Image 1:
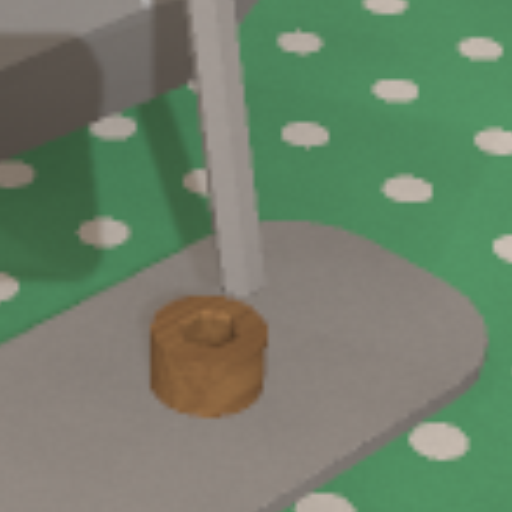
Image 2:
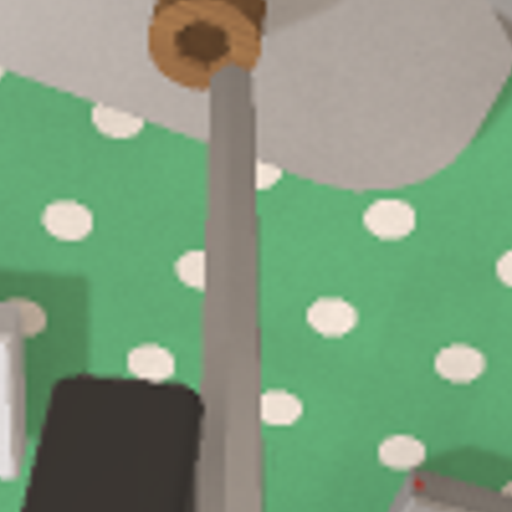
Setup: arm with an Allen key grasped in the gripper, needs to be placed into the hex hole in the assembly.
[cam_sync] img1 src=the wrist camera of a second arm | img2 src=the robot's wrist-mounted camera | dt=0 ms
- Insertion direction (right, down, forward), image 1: [-0.01, 0.81, 0.59]
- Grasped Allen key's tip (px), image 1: (242, 288)
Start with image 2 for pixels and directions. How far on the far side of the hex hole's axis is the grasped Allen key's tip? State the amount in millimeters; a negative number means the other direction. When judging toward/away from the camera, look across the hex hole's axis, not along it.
1.5
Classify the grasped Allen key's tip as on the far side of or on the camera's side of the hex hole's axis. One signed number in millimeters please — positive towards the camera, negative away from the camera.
-1.5
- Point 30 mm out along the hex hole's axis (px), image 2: (164, 259)
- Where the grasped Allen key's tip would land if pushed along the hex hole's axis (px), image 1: (240, 316)
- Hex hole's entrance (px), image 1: (209, 328)
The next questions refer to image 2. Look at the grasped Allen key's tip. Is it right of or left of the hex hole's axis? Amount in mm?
Right, 3.4 mm
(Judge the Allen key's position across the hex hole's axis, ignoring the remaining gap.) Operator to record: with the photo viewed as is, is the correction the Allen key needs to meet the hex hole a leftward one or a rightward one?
Leftward
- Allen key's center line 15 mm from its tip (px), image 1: (225, 144)
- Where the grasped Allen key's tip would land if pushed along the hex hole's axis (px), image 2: (235, 62)
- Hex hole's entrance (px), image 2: (203, 45)
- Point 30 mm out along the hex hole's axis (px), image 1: (225, 55)
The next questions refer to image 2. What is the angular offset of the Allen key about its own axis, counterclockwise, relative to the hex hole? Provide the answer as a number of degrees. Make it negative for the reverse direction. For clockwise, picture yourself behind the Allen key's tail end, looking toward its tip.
-1
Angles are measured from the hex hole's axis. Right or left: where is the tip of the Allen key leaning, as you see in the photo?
left
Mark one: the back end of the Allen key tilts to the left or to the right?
right
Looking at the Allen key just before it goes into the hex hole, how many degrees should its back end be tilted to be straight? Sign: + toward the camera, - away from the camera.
-13°
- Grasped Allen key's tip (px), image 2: (232, 83)
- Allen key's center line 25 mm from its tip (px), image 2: (232, 213)
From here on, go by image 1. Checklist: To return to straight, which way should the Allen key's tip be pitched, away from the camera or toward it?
The tip should be pitched 9° away from the camera.
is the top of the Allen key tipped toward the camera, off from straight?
no
